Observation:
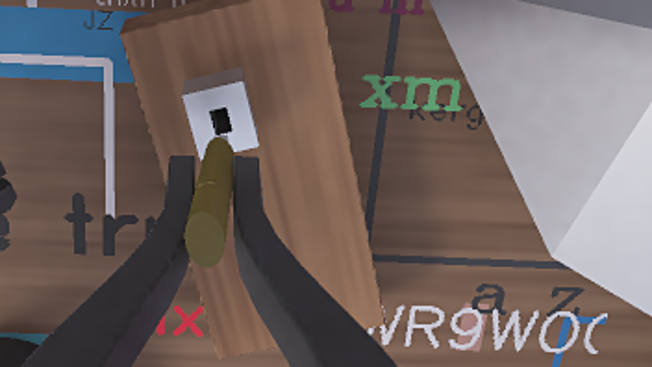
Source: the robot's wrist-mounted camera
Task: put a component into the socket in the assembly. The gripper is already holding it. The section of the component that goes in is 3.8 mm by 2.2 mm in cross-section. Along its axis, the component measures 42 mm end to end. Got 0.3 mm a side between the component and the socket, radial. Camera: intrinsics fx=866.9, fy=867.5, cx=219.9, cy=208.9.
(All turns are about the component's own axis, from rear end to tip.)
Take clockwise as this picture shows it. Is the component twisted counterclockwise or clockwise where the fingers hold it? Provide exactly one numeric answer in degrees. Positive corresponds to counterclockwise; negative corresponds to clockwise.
+8
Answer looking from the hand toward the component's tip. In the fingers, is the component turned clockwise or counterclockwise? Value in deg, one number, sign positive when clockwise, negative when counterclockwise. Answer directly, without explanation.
-8
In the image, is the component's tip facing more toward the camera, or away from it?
Away
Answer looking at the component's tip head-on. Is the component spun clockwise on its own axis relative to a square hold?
Yes
